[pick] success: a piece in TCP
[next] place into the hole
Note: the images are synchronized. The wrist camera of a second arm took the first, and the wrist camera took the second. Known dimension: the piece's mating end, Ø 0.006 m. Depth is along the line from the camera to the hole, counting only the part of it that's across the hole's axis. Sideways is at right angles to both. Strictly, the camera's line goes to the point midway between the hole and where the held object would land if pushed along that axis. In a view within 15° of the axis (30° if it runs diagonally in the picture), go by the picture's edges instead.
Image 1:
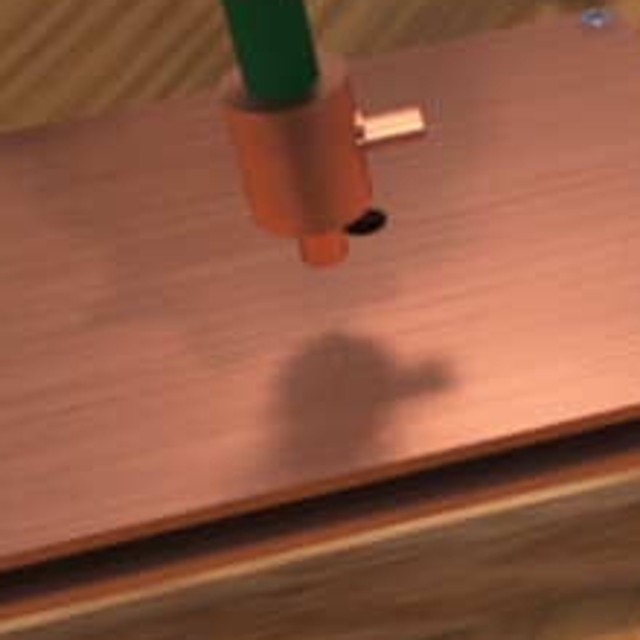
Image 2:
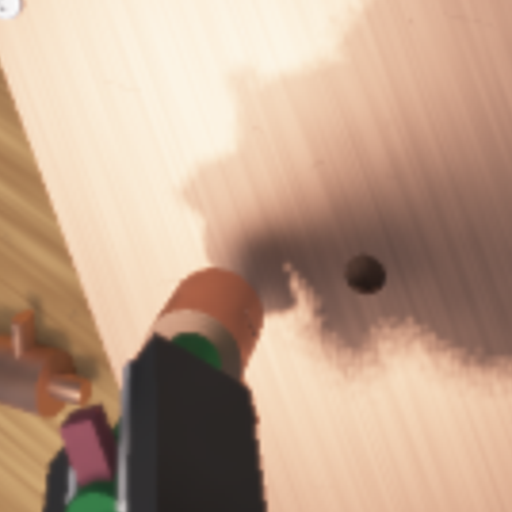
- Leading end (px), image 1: x=325, y=254
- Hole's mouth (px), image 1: x=363, y=221
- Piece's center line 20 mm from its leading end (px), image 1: x=291, y=117
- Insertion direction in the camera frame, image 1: [0.12, 0.78, 0.62]
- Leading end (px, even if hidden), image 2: x=227, y=294
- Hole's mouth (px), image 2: x=365, y=274
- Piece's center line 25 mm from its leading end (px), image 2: x=191, y=360
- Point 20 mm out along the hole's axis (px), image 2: x=352, y=323
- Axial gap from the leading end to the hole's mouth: 10 mm
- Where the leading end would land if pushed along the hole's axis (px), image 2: x=239, y=272
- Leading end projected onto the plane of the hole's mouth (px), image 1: x=340, y=316
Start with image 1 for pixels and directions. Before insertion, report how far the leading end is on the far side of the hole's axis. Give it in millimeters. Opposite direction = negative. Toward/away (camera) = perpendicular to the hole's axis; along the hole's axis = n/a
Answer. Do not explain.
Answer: -20
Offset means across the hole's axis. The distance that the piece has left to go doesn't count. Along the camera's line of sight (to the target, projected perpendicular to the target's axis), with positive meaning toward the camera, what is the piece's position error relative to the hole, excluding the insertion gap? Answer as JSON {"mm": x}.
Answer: {"mm": 20}
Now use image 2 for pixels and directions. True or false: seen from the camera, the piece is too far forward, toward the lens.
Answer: False
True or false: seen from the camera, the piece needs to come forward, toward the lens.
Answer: True
